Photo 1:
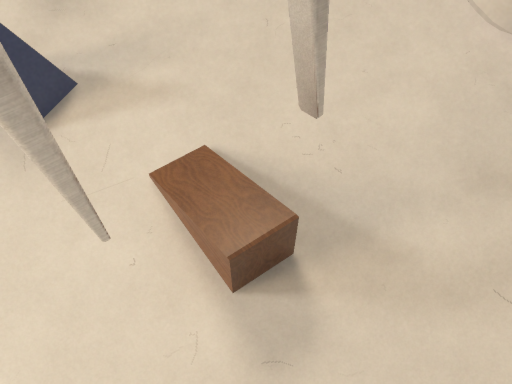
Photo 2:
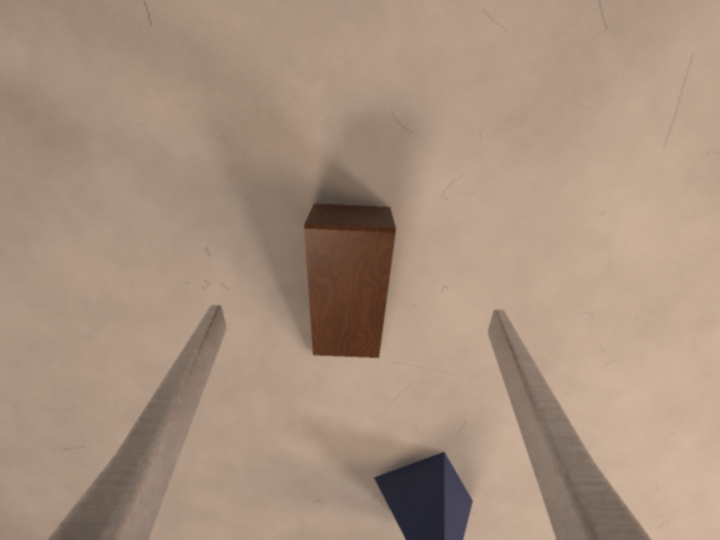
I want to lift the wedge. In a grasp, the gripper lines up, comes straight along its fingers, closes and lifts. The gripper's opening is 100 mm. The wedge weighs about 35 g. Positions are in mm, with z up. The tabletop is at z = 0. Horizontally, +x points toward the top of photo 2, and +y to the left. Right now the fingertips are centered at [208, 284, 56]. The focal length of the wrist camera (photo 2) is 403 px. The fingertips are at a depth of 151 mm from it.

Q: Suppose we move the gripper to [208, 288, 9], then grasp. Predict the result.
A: It's held firmly, and lifts cleanly.

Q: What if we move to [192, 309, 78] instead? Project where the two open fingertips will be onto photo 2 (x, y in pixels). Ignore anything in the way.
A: [133, 389] and [429, 393]

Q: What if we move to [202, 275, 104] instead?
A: [204, 419] and [572, 424]
